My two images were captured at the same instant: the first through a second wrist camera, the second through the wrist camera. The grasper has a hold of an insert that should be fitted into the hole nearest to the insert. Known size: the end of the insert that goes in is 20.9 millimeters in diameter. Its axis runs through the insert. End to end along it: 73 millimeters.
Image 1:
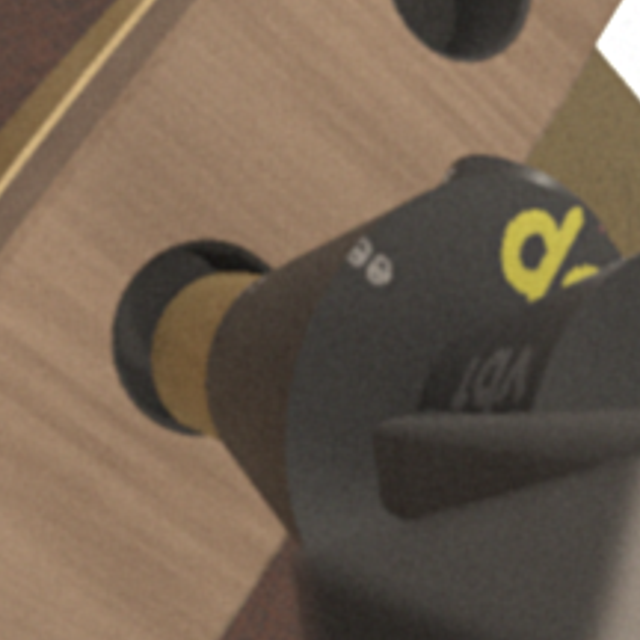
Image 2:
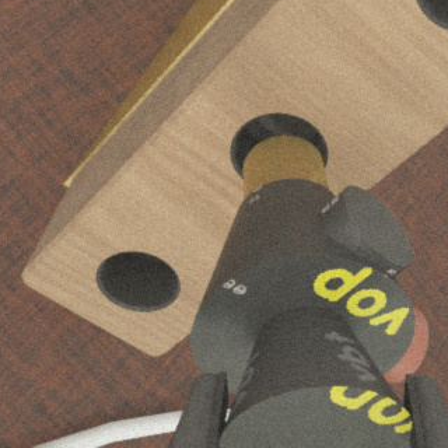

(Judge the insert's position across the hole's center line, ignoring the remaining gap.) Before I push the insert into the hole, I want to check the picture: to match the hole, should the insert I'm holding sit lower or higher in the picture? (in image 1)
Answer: higher

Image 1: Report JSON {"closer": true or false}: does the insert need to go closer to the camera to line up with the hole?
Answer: {"closer": true}

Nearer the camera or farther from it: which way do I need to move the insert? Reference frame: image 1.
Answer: Nearer the camera.

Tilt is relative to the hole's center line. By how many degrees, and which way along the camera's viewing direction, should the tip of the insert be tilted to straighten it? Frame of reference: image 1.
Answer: 7° away from the camera
